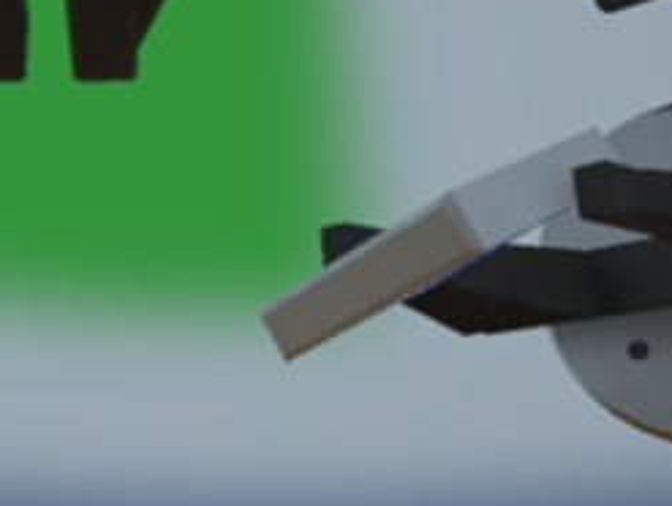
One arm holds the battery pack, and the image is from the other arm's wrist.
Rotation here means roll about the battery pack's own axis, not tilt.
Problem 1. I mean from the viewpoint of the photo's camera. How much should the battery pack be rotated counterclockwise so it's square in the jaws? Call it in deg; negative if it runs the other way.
-16.2
